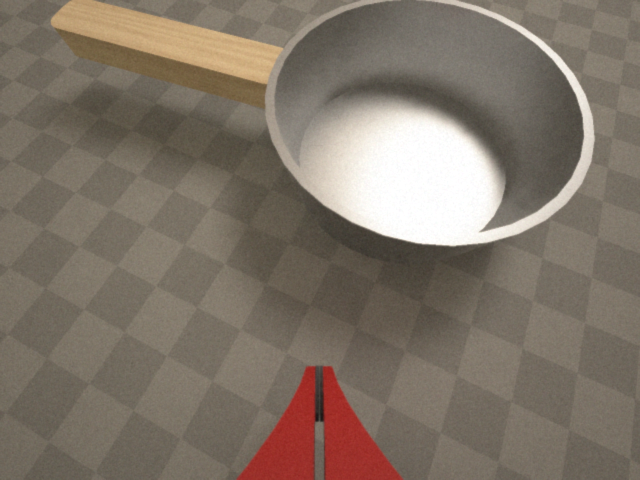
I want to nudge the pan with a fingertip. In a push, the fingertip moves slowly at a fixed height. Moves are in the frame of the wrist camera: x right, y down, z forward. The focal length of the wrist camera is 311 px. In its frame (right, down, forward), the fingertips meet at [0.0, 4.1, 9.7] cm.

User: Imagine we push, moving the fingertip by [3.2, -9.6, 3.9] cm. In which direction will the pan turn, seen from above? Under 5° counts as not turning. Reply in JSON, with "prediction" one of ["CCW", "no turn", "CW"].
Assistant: {"prediction": "no turn"}
